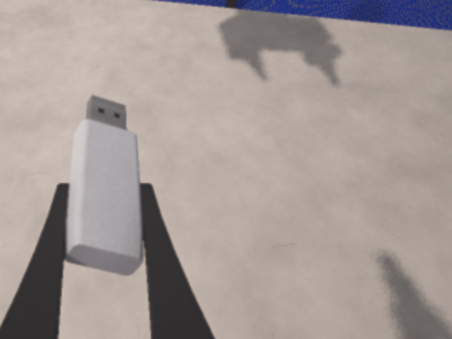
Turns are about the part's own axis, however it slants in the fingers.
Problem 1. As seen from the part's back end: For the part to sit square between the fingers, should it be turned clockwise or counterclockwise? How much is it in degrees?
23° counterclockwise
